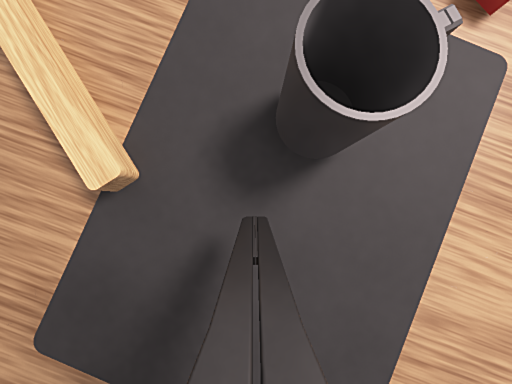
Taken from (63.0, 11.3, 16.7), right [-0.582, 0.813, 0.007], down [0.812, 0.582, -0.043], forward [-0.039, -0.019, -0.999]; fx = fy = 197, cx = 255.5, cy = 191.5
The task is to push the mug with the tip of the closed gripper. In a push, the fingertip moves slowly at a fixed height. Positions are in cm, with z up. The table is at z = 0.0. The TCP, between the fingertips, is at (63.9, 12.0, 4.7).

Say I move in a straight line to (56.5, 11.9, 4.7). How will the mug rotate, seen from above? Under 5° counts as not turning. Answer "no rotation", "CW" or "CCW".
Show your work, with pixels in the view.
The push goes from (254, 220) to (322, 121).
In the view, it goes mostly up.
The center of mass is at (339, 93). Projected to the push's height, it's at (347, 83).
The push's line passes through the center of mass.
Pushing up, through the center of mass, slides it with almost no turn.
Answer: no rotation

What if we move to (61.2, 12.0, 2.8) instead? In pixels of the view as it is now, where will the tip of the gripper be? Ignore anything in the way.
(277, 185)

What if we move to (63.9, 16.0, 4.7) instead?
(308, 258)

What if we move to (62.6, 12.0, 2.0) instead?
(265, 202)

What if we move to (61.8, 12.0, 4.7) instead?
(274, 191)

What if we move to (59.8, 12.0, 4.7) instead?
(293, 165)
